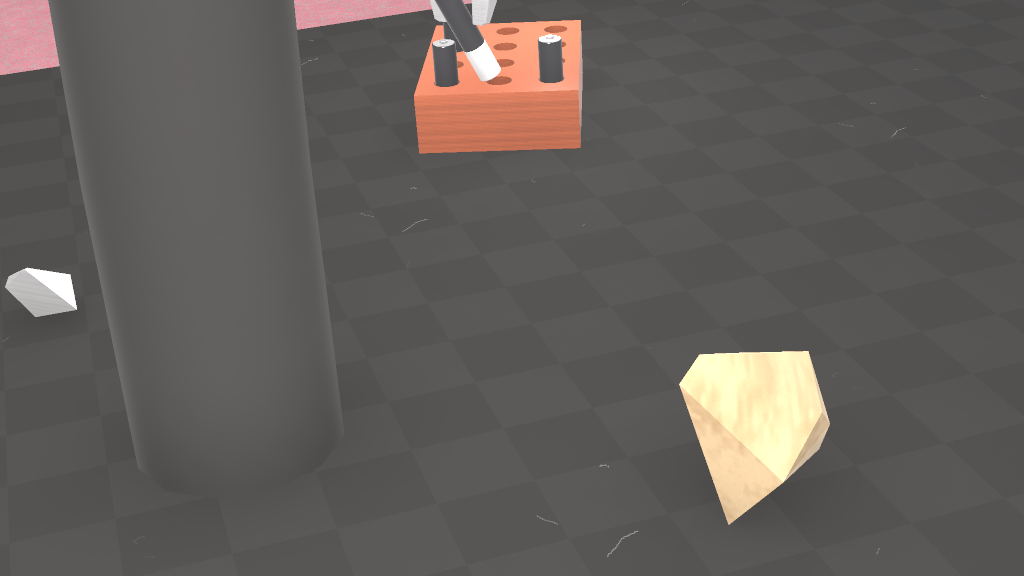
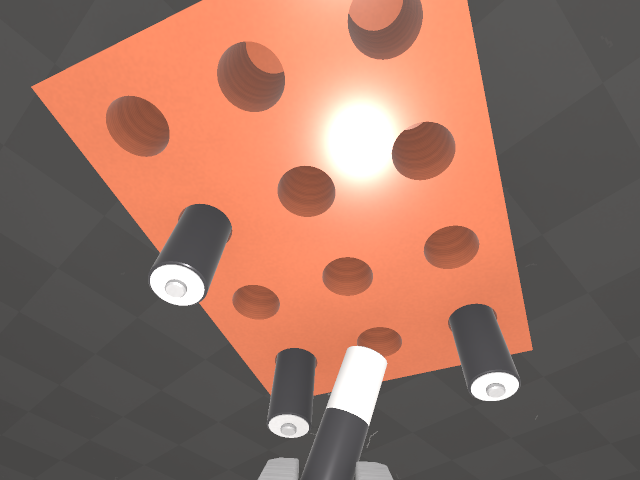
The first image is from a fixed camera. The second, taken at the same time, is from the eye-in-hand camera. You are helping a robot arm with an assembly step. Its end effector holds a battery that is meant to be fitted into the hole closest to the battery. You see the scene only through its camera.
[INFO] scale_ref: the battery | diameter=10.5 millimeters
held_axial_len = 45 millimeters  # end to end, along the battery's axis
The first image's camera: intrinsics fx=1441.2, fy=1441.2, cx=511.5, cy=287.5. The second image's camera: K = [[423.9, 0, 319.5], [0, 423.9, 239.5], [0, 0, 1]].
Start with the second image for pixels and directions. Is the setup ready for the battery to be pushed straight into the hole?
No. Tilt the battery's back end 20° right and 14° closer to the camera, pivoting on its tip. Move the battery 3.3 mm right and 1.2 mm closer to the camera. Then slide it straight in.
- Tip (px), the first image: (490, 74)
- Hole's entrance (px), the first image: (499, 80)
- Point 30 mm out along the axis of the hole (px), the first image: (494, 14)
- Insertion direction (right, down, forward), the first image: [0.06, 0.88, 0.47]
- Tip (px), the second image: (367, 355)
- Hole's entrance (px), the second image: (379, 342)
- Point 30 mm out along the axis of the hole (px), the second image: (389, 461)
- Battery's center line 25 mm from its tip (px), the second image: (333, 459)
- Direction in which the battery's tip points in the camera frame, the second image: [0.36, -0.74, 0.57]
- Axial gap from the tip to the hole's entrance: 3.0 mm
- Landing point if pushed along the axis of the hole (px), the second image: (366, 346)
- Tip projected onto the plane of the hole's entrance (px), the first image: (491, 81)
